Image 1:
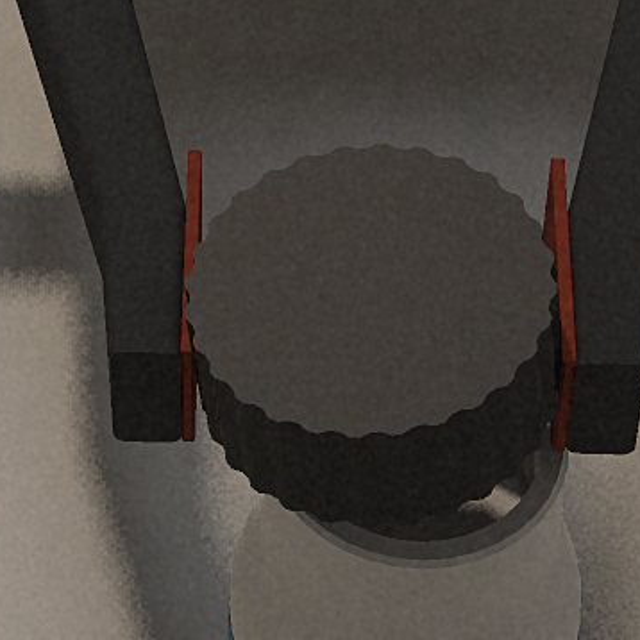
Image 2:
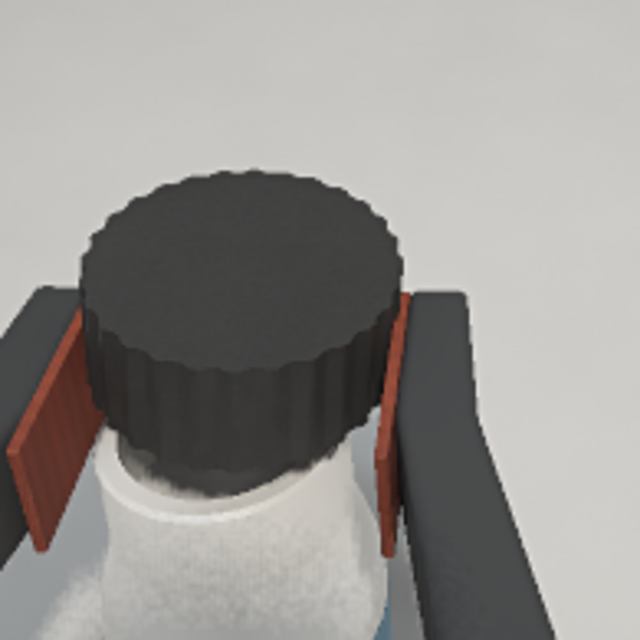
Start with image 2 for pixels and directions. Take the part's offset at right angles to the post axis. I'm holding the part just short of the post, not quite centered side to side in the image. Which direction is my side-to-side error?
Rightward.
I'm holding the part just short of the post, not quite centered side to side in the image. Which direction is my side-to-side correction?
Leftward.
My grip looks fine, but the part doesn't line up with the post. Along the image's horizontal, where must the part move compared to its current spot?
To the left of it.
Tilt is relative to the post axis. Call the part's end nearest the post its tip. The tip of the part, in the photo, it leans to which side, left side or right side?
left
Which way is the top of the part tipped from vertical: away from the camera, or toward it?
toward
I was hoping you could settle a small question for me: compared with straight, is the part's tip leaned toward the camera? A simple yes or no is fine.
No
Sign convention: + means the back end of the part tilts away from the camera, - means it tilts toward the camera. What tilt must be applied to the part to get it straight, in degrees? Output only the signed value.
+3
